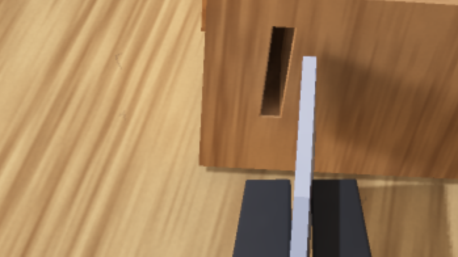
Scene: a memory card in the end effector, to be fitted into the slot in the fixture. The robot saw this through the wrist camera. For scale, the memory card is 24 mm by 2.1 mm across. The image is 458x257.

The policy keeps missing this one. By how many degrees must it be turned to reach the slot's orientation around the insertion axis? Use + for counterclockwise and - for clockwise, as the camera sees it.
-7°
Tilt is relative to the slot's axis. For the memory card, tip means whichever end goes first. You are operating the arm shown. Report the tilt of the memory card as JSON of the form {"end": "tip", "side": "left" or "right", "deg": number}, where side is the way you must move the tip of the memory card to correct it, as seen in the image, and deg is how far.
{"end": "tip", "side": "left", "deg": 4}
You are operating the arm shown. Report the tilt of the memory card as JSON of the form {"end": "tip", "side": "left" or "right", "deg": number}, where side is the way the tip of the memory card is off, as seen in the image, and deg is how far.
{"end": "tip", "side": "right", "deg": 4}
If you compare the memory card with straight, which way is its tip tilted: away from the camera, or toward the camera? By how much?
Away from the camera, 2 degrees
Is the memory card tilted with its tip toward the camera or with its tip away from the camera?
It's tilted 2° with its tip away from the camera.
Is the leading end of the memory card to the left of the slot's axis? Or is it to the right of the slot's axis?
right
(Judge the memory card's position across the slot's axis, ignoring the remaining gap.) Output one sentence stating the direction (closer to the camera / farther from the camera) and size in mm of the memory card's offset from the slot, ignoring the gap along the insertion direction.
The memory card is 4.4 mm farther from the camera.
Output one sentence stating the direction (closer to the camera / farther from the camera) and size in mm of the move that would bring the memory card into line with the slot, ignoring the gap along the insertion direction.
Move it 4.4 mm closer to the camera.
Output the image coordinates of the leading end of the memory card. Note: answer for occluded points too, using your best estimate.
(309, 100)
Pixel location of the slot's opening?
(276, 75)
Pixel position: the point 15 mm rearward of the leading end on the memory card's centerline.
(304, 184)
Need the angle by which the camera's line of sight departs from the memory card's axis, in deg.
56
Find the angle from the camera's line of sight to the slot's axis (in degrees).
56
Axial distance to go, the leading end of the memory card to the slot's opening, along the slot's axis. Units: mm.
1.9 mm
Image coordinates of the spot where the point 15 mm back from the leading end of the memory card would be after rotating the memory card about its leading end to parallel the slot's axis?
(311, 185)
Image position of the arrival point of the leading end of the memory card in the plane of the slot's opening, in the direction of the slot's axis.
(309, 90)
